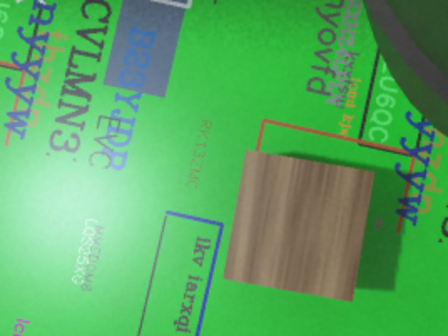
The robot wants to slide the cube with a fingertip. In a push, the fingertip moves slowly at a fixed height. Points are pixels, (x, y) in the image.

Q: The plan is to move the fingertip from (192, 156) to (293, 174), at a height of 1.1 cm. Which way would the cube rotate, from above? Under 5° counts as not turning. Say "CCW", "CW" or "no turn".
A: CW

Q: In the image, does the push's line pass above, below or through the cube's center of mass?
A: Above it

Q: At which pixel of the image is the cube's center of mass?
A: (298, 223)
